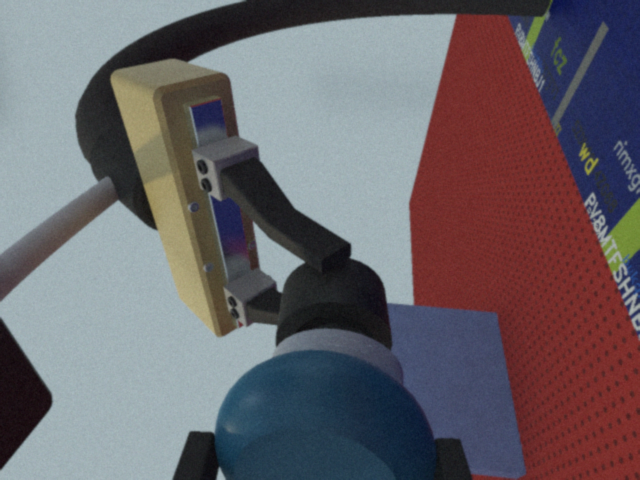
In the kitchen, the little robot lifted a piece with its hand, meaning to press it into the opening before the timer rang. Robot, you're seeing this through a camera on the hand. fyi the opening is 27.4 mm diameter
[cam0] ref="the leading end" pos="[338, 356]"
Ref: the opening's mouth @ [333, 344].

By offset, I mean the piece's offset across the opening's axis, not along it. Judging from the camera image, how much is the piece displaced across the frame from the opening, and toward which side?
1.6 mm toward the right
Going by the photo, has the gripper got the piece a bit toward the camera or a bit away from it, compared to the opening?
A bit toward the camera, 1.4 mm.
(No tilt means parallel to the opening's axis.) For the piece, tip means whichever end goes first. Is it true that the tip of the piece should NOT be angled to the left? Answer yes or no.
no
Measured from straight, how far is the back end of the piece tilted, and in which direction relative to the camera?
10.4°, toward the camera
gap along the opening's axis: 6.2 mm
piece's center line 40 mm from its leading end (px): [318, 470]
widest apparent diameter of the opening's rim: 82 px
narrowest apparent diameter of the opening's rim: 55 px
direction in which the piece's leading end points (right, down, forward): [0.16, -0.41, 0.90]
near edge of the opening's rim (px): [333, 315]
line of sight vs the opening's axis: 49.0°
